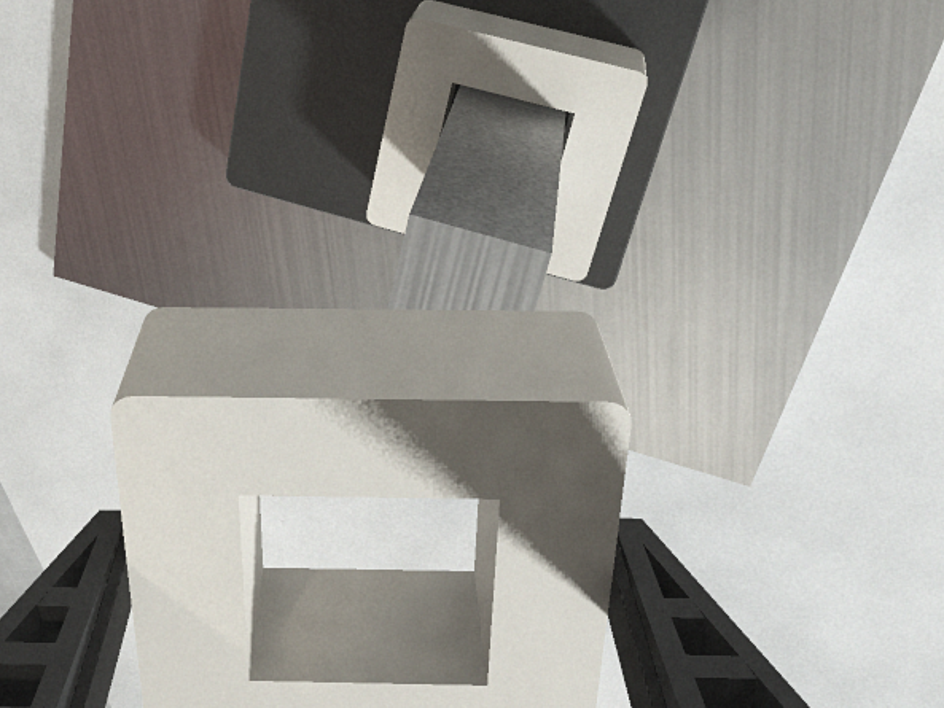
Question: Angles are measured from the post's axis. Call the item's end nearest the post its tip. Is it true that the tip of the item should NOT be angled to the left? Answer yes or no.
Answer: yes

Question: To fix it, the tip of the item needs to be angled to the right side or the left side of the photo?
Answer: It needs to be angled to the right side.

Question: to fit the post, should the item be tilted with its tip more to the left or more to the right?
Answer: right

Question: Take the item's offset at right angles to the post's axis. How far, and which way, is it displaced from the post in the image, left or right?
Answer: 4.8 mm left

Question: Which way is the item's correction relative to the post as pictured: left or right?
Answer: Right

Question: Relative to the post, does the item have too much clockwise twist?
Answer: No.
